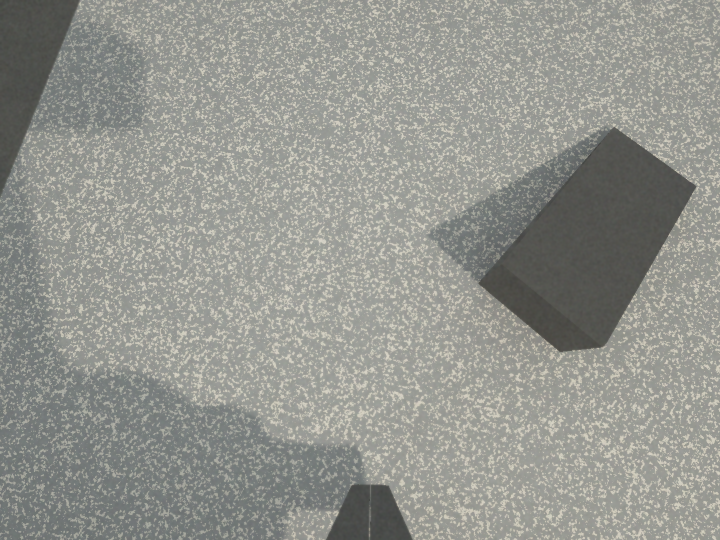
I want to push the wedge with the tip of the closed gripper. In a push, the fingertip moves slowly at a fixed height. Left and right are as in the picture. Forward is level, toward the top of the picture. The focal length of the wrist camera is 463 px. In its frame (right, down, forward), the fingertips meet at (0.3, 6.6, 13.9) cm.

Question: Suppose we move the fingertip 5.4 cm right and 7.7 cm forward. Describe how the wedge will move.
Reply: It slides, and turns clockwise by about 15° (seen from above).
